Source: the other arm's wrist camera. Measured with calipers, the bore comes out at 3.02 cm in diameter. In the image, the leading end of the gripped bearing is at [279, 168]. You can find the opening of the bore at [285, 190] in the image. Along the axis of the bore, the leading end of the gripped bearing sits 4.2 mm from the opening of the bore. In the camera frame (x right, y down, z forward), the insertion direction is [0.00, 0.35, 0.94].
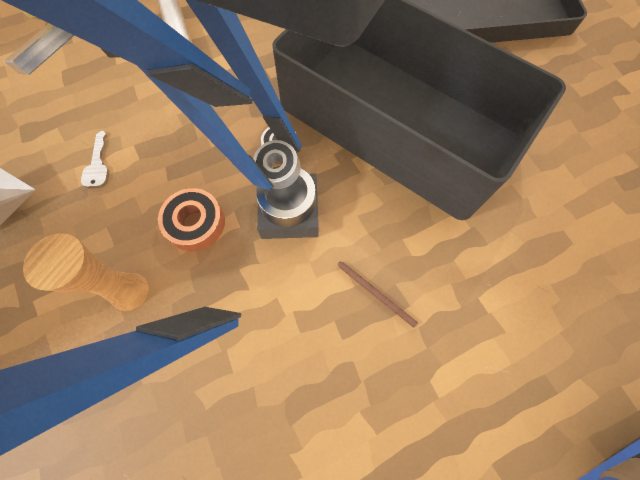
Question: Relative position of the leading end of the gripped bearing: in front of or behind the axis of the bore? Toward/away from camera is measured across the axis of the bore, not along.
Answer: Behind

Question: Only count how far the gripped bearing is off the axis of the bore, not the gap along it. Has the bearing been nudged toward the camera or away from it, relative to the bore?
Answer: Away from it

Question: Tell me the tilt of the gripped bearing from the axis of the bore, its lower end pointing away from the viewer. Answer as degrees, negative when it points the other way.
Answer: 7

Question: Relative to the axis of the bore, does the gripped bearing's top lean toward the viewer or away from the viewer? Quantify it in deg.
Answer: 7 degrees toward

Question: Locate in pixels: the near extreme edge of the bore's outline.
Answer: [289, 209]

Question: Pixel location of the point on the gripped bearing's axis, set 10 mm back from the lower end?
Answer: [276, 162]

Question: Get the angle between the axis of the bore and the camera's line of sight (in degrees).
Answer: 27

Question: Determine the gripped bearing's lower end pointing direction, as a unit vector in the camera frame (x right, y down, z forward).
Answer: [0.11, 0.21, 0.97]

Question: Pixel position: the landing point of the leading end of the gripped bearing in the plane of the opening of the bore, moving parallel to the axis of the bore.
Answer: [279, 171]
